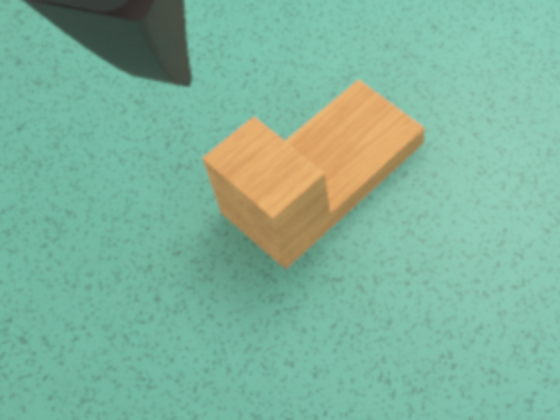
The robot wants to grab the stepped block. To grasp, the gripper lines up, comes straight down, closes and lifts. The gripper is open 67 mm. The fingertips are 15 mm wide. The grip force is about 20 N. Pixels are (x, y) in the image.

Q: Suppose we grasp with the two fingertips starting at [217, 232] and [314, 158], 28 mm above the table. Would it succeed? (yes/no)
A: yes
